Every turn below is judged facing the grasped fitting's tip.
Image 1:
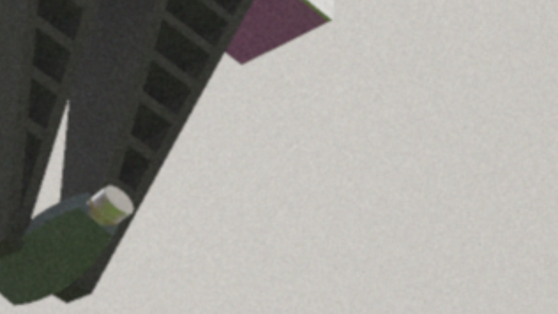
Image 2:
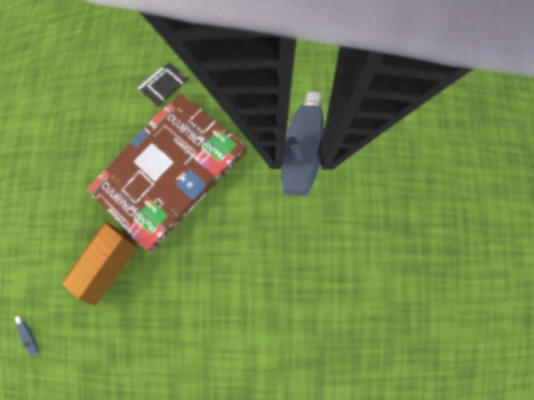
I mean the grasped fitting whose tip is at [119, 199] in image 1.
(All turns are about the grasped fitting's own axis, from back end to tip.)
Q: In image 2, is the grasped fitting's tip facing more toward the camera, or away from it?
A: away
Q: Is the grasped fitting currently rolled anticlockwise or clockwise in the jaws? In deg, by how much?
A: clockwise, 18°
